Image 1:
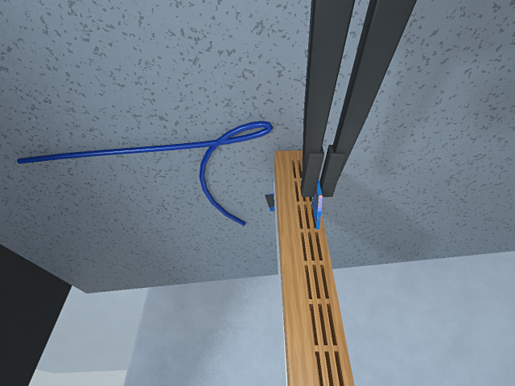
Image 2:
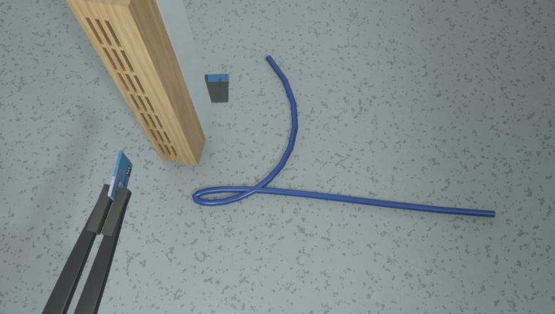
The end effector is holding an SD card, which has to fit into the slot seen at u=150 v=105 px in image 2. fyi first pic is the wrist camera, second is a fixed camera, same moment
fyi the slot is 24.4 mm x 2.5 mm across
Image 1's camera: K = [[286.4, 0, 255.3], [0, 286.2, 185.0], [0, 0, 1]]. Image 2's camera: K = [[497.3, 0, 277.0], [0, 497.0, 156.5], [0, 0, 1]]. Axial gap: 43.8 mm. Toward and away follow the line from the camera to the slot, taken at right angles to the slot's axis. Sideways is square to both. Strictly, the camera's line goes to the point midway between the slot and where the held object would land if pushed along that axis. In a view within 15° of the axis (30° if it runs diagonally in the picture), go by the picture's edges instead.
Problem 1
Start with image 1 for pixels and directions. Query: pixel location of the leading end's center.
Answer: (315, 213)
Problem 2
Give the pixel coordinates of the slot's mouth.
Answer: (303, 245)
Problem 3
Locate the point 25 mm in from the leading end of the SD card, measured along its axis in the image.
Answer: (316, 187)
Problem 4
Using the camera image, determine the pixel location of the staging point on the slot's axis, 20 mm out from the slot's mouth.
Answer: (306, 231)
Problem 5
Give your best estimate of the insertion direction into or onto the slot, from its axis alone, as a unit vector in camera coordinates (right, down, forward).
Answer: [0.04, 0.67, 0.74]
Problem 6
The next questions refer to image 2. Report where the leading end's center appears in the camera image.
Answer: (126, 157)
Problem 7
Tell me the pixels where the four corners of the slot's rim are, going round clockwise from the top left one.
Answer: (144, 96), (147, 96), (156, 113), (152, 113)
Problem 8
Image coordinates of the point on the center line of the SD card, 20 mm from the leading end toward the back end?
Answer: (119, 184)
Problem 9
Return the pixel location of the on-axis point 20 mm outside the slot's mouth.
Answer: (142, 129)
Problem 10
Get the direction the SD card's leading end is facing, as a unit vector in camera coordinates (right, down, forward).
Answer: [0.11, -0.91, 0.39]
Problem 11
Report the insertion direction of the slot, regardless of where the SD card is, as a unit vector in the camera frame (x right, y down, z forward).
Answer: [0.19, -0.90, 0.39]
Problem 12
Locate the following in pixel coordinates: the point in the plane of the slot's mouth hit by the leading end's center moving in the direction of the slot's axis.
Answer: (145, 103)
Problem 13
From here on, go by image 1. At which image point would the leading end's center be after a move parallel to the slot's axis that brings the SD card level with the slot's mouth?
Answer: (308, 248)
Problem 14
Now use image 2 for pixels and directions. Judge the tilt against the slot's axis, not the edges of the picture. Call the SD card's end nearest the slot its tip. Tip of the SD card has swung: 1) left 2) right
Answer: 1
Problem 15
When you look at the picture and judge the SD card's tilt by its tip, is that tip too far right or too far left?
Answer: The tip is too far left.
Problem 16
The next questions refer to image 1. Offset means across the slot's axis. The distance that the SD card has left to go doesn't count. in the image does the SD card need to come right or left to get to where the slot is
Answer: left
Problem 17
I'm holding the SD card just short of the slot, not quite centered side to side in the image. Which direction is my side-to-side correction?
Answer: Leftward.
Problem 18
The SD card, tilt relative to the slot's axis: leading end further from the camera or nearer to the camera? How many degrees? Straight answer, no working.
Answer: Further, 1°
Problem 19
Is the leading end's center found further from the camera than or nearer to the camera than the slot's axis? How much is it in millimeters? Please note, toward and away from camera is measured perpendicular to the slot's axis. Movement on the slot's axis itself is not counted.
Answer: Nearer, 1.0 mm
